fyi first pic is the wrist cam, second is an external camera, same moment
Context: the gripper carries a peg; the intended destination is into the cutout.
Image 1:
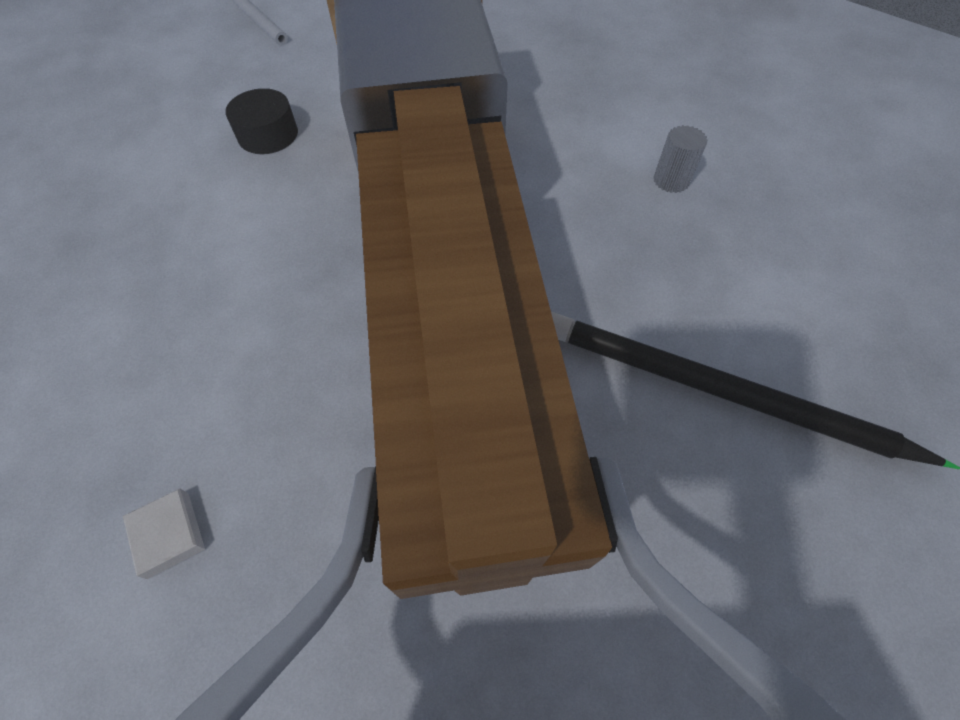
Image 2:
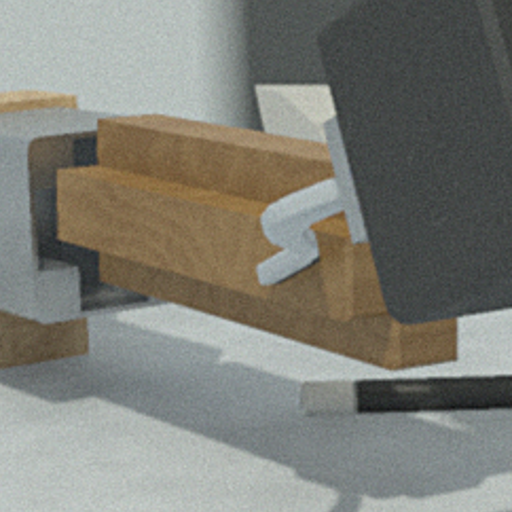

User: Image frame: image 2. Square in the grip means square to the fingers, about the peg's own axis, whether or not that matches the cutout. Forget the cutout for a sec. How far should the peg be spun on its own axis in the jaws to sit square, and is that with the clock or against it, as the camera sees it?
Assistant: 2 degrees against the clock
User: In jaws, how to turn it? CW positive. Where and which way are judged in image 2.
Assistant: -2°
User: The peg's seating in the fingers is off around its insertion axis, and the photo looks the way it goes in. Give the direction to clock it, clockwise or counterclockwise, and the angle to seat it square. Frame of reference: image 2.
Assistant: counterclockwise, 2°
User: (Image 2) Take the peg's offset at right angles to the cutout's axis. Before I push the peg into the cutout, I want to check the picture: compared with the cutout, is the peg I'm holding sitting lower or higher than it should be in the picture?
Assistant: higher
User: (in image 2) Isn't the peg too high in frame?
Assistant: Yes
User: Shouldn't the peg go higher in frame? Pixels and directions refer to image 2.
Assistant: No
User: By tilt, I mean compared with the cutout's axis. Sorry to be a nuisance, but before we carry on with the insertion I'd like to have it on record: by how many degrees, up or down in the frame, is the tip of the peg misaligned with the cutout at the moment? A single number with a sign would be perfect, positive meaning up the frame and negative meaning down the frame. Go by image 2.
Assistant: +2°
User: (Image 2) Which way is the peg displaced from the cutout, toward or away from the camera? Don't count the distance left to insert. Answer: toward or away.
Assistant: toward
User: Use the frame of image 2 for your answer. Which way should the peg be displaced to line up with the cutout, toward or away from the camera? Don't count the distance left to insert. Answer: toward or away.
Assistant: away
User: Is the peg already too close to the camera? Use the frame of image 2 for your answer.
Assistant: Yes
